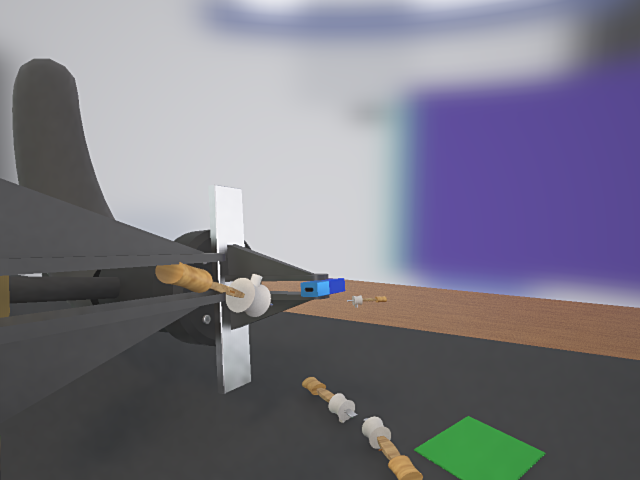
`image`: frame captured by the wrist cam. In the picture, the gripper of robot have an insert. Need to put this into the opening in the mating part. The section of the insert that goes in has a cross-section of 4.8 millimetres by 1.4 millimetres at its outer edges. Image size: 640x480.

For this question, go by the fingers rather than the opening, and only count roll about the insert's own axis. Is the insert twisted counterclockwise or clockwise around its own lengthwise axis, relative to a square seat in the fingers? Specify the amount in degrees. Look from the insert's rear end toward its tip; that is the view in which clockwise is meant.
Unclear from this view: somewhere between 17.0 deg clockwise and 13.0 deg counterclockwise. I'd look again from closer, or from another side.
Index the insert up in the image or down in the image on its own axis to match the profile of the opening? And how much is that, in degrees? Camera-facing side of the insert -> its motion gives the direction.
Unclear from this view: somewhere between 28.0 deg up and 2.0 deg down. A closer look or another angle would help.
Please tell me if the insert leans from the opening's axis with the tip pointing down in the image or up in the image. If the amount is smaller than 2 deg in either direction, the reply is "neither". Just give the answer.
Down
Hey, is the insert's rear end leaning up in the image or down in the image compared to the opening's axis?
Up
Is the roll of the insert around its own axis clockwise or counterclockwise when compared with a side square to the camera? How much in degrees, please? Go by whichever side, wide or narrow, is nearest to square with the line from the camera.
Hard to tell from this view: somewhere between 3.0 deg clockwise and 27.0 deg counterclockwise. I'd look again from closer, or from another side.
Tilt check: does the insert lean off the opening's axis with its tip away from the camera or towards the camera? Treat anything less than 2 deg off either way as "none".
Away
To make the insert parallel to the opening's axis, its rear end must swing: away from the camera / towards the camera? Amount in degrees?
12.5 deg away
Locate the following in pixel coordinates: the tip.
(268, 304)
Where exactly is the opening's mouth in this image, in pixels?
(309, 289)
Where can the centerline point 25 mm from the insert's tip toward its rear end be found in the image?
(230, 291)
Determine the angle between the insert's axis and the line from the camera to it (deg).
35.9
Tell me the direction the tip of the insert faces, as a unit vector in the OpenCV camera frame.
[0.45, 0.33, 0.83]
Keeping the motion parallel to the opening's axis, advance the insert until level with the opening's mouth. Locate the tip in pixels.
(309, 296)
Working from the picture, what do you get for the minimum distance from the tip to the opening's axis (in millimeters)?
3.1
